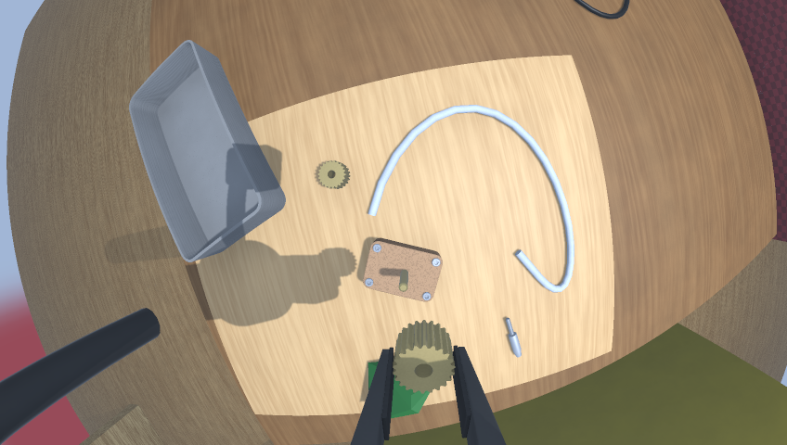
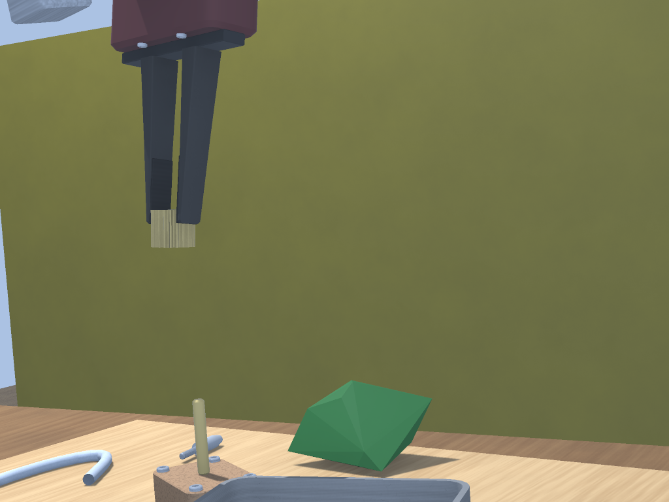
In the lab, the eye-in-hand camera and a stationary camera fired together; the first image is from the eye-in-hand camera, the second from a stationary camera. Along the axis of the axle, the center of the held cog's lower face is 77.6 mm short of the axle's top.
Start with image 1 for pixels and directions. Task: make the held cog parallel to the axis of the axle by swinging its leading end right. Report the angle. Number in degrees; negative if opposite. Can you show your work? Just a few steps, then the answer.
Leading end at [423, 343]
10 mm back along its center line: [423, 357]
If it were straight, that would be at [424, 355]
The difference has a component of 0.8 px left
At about 2.64 px/mm, that's 0.8 / 2.64 = 0.3 mm
Its back end leans asin(0.3 / 10) = 2° that way, so its leading end points right
Final answer: -2

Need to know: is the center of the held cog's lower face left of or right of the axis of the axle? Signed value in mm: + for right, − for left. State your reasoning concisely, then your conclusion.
Leading end at [423, 343], axle at [403, 287]
Gap along the axis ≈ 77.6 mm
Pushed straight on, it lands at [419, 286]
Its miss has a component of 15.9 px right
Scale that way ≈ 1.53 px/mm
Offset = 15.9 / 1.53 = 10.4 mm
Final answer: 10.4

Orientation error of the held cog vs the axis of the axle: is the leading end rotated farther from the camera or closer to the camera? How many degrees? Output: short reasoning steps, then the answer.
Leading end at [423, 343]
10 mm back along its center line: [423, 357]
If it were straight, that would be at [424, 355]
The difference has a component of 1.4 px farther from the camera
At about 2.2 px/mm, that's 1.4 / 2.2 = 0.6 mm
Its back end leans asin(0.6 / 10) = 3° that way, so its leading end points closer to the camera
Final answer: Closer, 3 degrees

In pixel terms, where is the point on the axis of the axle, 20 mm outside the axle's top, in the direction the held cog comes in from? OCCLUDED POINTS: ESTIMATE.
[402, 298]

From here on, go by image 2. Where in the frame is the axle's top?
[198, 399]

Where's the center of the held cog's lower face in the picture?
[173, 246]

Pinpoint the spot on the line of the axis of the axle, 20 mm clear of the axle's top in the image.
[195, 360]

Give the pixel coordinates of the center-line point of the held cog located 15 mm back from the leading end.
[173, 217]

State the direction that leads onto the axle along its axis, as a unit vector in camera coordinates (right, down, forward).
[0.07, 1.00, 0.06]

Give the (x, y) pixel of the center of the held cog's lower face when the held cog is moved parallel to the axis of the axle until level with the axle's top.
[185, 397]

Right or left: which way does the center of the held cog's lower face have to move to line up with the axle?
Right

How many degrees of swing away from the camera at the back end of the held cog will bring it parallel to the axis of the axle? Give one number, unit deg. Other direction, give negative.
-1
